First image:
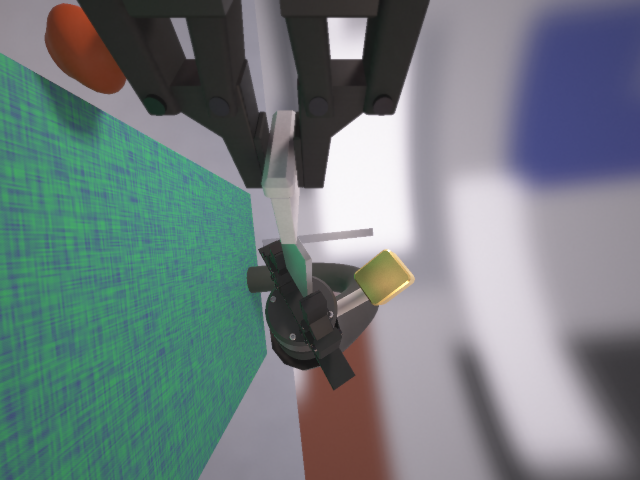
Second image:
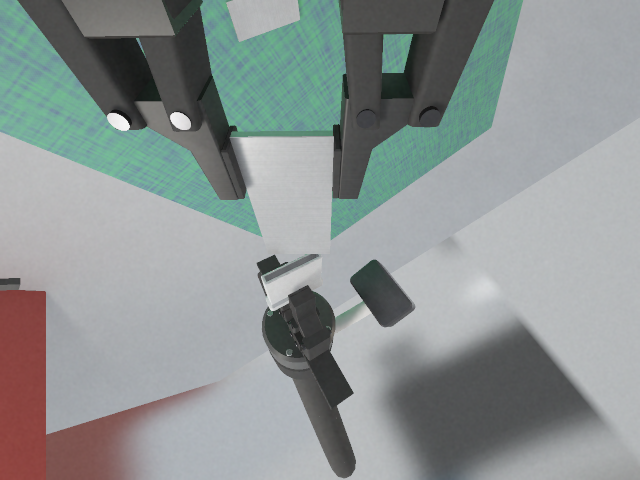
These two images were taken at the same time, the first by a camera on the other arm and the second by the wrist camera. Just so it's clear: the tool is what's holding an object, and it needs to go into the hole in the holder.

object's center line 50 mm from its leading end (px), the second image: [287, 170]
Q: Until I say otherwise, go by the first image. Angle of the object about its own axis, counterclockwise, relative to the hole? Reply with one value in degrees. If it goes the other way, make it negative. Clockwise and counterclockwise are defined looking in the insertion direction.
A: -31
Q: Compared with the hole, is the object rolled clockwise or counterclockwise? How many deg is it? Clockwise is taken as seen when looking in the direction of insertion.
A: clockwise, 31°
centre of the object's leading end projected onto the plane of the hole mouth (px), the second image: [299, 261]
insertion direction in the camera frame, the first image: [0.00, -0.54, -0.84]
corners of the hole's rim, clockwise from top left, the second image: [263, 276], [316, 251], [319, 256], [266, 282]
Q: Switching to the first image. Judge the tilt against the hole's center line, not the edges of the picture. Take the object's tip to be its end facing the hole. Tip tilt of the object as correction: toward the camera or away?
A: As correction, the tip should be tilted 2° away from the camera.
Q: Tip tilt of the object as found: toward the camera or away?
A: As found, the tip is tilted 2° toward the camera.
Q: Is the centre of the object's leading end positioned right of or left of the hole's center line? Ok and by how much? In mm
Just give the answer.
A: left, 1.2 mm
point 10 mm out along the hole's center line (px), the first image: [293, 225]
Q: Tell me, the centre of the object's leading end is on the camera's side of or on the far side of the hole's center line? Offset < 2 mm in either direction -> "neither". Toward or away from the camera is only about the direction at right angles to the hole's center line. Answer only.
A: camera's side
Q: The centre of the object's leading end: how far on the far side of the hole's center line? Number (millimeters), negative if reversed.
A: -4.4
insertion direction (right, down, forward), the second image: [-0.03, 0.57, 0.82]
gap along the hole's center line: 9.8 mm
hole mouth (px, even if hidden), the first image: [291, 211]
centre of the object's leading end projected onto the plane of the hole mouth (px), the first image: [289, 220]
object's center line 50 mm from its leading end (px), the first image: [297, 277]
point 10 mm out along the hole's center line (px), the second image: [291, 255]
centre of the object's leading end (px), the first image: [291, 233]
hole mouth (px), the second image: [292, 266]
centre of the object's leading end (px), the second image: [299, 251]
